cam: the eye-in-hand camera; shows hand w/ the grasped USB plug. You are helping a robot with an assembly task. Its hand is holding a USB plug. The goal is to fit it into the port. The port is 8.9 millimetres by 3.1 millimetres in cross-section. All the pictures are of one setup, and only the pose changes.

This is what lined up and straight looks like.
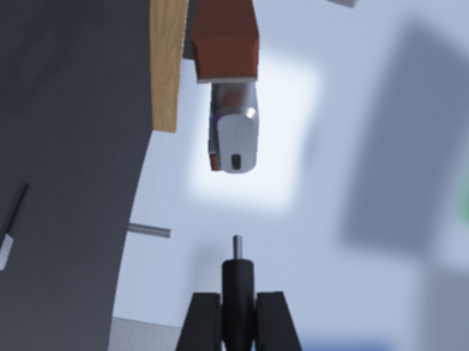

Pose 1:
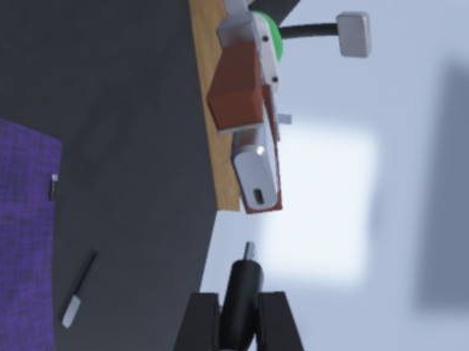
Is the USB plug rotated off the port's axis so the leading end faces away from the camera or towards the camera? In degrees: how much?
0 deg
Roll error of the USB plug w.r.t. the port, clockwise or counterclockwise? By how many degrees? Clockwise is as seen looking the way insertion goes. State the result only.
2 deg clockwise
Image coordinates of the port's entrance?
[258, 197]
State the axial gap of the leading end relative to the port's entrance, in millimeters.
29.1

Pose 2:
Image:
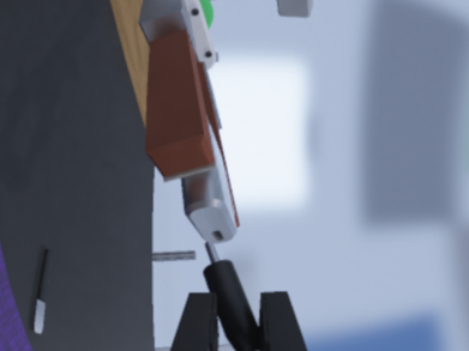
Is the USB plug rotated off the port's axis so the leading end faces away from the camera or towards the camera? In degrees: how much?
3 deg away
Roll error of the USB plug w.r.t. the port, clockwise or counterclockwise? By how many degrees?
8 deg clockwise
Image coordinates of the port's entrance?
[218, 235]
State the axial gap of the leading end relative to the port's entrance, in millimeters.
11.7

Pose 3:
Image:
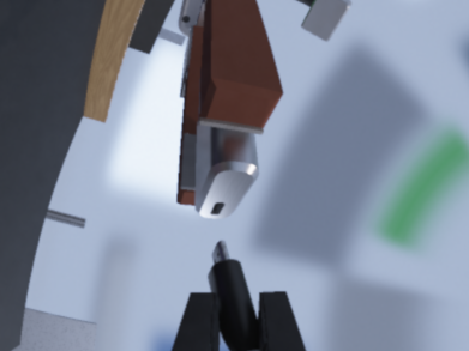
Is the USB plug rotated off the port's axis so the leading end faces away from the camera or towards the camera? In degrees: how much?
13 deg away
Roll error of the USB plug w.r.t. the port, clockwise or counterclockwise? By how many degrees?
3 deg clockwise
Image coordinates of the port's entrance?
[217, 209]
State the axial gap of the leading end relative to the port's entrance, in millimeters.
12.5

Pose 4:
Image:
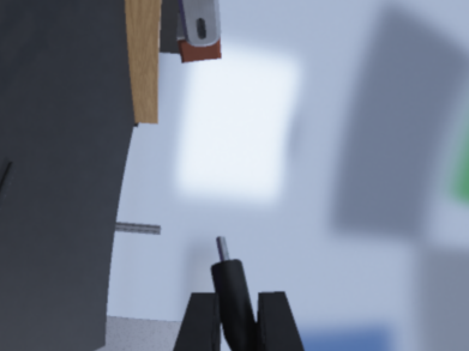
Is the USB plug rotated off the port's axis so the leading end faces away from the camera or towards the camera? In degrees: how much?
1 deg towards
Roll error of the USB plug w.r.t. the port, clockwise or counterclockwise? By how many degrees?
3 deg counterclockwise
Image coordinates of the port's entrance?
[201, 28]
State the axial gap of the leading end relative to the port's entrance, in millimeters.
67.4

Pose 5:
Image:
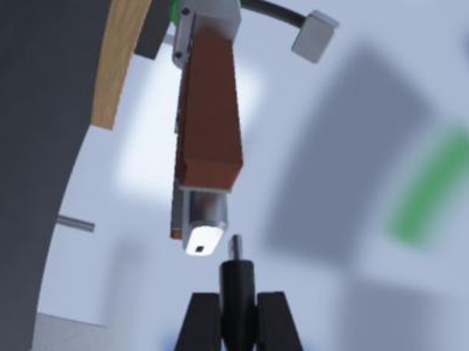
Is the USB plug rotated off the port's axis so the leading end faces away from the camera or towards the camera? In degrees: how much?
4 deg towards
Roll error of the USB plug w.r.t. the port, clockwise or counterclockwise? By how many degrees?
3 deg counterclockwise
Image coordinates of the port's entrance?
[199, 249]
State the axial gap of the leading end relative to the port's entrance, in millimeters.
7.4

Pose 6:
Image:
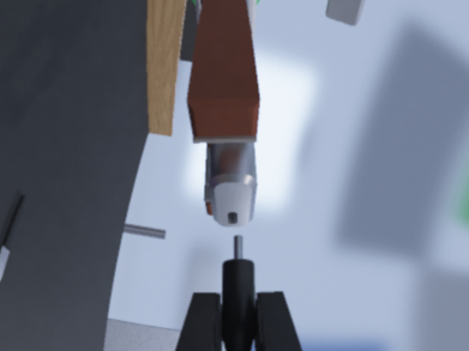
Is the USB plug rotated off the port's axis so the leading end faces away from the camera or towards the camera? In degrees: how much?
0 deg
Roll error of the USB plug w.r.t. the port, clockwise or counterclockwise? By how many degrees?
1 deg counterclockwise
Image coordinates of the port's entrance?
[232, 218]
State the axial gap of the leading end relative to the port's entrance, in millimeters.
10.5

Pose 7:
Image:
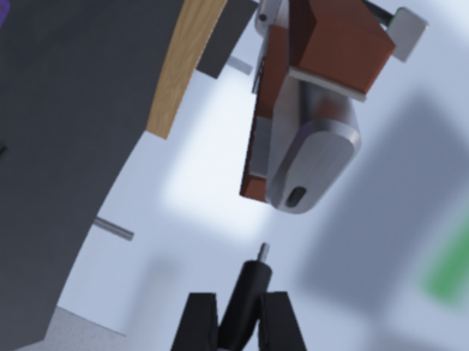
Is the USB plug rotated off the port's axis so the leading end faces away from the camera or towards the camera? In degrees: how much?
7 deg away
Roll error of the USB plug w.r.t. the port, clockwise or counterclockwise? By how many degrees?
6 deg counterclockwise
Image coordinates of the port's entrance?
[295, 197]
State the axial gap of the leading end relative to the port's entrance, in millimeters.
3.9
